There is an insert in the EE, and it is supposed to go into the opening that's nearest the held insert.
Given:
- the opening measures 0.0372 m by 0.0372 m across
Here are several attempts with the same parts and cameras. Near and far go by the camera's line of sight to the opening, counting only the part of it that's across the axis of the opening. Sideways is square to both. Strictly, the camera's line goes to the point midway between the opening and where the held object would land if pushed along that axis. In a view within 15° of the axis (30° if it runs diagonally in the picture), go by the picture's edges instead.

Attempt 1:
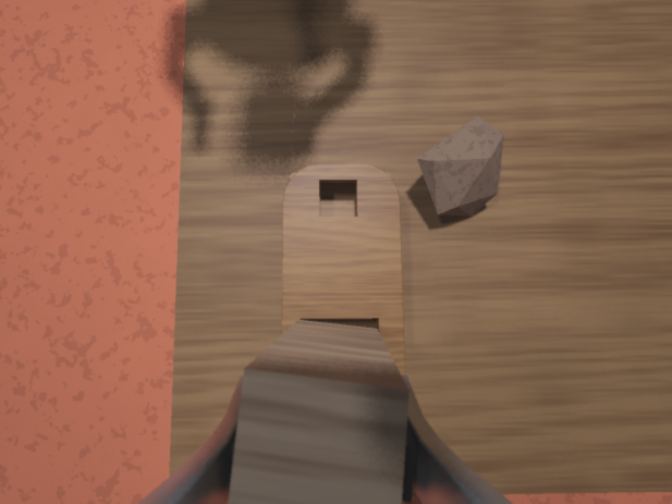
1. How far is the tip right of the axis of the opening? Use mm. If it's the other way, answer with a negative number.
-3.3
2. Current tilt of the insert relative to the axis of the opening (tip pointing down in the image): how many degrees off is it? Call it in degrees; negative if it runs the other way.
0
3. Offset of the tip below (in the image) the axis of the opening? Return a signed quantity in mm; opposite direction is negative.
+0.3
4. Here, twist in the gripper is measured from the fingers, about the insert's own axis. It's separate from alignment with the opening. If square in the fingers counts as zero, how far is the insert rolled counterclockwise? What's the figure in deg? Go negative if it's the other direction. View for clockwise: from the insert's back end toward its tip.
-6
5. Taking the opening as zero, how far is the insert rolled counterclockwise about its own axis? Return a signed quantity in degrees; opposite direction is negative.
-6
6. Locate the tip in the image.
(333, 364)
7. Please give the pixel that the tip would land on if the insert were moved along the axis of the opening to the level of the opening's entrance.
(332, 359)

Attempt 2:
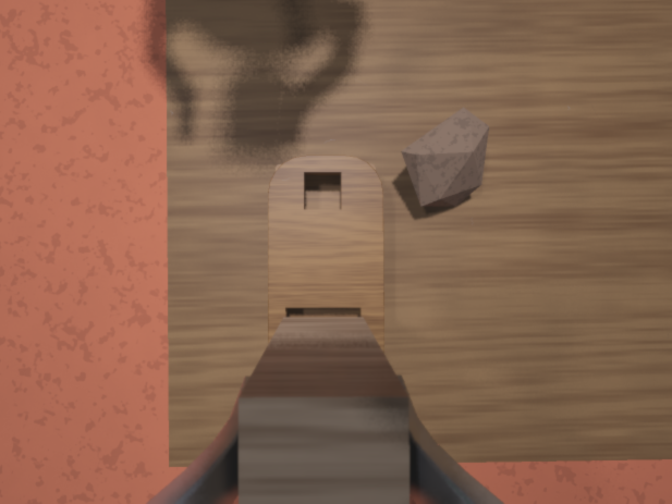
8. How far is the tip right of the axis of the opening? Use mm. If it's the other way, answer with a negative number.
0.0
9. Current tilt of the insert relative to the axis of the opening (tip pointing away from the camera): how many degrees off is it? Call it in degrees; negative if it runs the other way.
0
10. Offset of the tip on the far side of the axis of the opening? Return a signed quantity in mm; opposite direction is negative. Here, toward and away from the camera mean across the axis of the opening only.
0.0
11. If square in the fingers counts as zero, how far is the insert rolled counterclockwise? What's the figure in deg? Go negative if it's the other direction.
0
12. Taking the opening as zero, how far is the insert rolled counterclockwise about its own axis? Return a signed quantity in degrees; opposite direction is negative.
0
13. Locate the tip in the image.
(323, 357)
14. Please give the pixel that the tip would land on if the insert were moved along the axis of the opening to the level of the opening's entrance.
(323, 345)

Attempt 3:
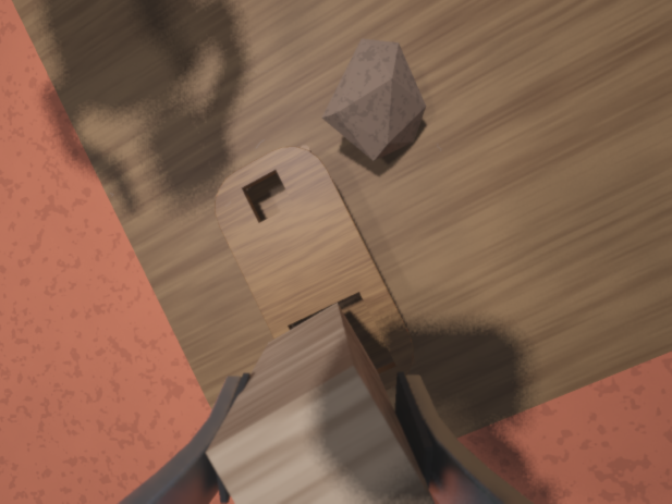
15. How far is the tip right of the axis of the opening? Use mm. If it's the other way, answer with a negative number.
-6.5
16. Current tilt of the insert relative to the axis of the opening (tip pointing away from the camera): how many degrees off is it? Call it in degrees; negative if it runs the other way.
+4
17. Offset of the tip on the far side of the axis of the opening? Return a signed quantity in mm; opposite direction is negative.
+4.9
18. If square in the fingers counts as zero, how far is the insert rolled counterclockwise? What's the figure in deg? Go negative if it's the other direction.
+30
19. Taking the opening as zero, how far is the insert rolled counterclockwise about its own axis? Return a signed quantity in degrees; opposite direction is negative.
+4
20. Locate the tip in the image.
(322, 357)
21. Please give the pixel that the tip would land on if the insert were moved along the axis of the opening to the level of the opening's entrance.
(324, 351)

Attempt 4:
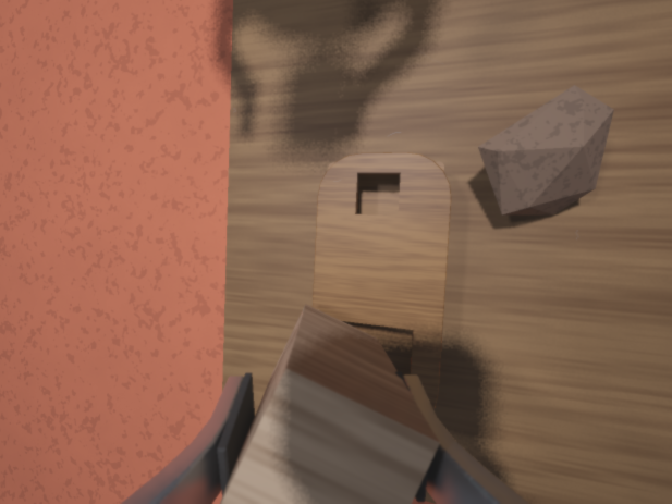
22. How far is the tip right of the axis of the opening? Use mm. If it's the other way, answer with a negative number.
-18.5
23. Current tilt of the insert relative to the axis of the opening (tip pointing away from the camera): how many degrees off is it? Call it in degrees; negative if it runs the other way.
+9
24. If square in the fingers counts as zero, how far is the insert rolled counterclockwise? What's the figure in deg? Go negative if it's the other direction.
-26
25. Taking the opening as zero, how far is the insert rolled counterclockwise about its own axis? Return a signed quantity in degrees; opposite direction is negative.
-22
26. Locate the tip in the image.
(324, 357)
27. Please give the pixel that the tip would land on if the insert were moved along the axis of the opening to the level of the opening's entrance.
(328, 351)

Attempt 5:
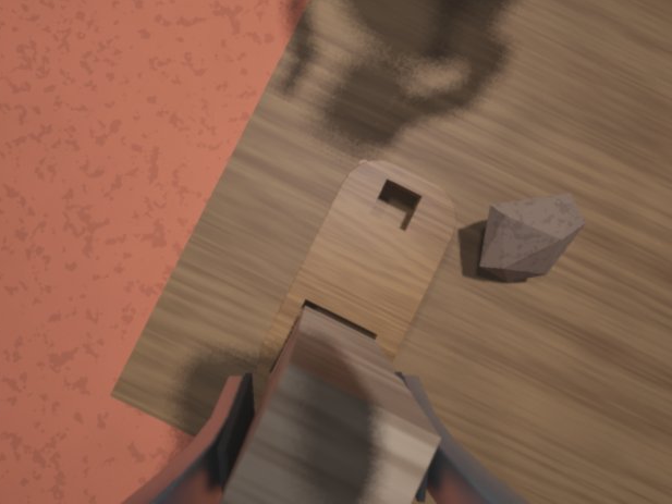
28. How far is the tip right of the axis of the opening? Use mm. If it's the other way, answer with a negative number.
-0.4
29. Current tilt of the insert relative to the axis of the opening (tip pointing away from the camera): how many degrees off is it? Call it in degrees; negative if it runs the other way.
0
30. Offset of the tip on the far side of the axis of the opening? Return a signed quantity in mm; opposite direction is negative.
+0.8
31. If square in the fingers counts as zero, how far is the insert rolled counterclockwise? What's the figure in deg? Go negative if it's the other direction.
-27
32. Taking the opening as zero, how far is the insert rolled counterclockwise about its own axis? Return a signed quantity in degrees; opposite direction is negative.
0
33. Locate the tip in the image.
(323, 359)
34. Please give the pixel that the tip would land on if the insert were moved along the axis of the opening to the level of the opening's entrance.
(322, 355)

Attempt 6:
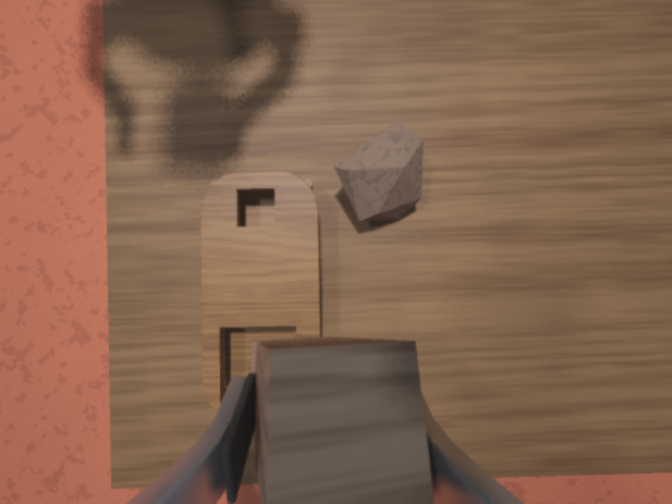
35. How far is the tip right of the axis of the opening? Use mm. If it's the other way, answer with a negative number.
+17.4
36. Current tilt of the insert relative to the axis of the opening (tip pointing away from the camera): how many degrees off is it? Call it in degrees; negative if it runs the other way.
+20
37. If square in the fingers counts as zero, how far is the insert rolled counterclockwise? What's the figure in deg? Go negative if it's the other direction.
+2
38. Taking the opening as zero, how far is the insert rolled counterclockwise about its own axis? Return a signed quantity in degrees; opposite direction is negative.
-1
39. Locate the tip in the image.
(292, 380)
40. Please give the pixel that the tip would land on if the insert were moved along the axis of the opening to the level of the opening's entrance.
(296, 366)

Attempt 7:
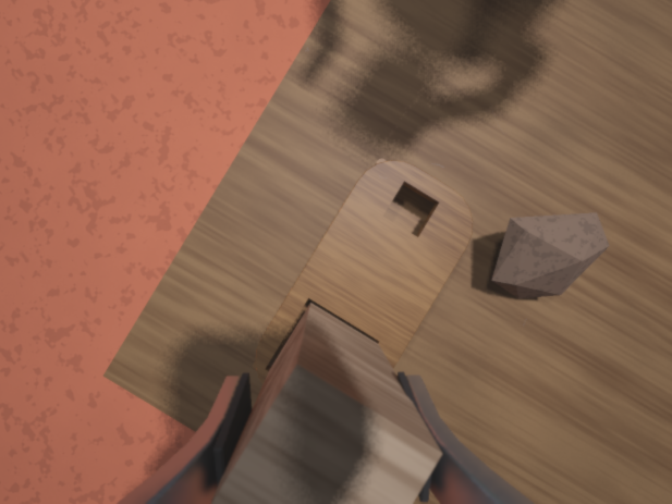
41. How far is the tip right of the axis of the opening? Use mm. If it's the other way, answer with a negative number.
+0.7
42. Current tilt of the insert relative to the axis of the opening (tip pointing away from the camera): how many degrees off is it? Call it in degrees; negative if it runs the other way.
0
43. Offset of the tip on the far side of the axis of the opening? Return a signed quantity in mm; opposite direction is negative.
+0.4
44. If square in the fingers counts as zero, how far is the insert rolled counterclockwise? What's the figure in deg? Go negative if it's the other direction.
-32
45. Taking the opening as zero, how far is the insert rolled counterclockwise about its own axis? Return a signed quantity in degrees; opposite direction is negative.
0
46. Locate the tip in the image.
(323, 357)
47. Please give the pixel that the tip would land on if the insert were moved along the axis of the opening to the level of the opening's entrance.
(323, 356)

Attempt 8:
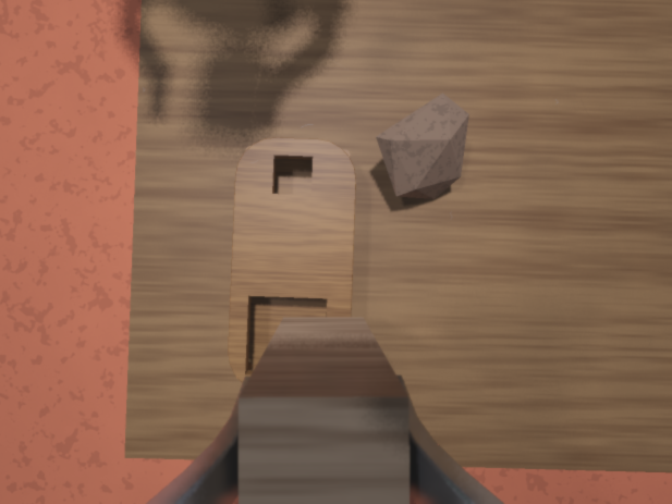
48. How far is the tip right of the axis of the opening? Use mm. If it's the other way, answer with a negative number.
+18.4
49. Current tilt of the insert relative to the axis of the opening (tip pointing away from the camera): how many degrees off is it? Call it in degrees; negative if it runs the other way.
0
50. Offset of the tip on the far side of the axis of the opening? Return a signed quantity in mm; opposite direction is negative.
+2.9
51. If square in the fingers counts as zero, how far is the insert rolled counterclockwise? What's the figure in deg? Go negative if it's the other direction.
0
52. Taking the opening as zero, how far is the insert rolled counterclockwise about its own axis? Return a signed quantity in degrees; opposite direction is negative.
+2
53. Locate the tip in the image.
(323, 357)
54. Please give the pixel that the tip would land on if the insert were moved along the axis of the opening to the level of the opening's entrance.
(323, 350)
